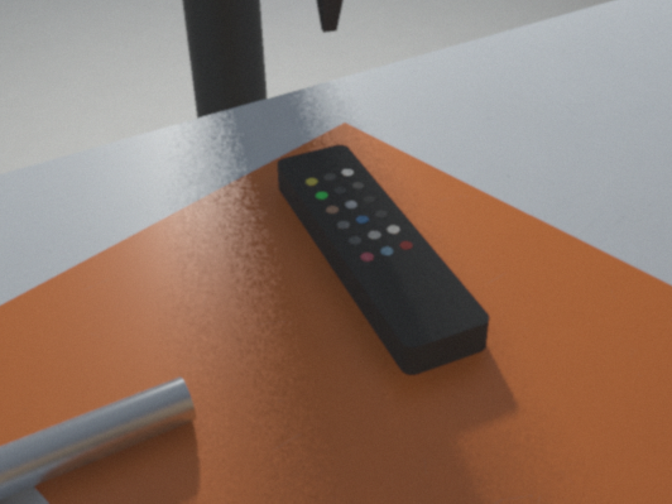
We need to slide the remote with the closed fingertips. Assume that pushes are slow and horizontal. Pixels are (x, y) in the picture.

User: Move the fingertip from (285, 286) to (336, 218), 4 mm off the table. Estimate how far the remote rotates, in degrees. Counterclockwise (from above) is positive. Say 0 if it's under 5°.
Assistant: -15
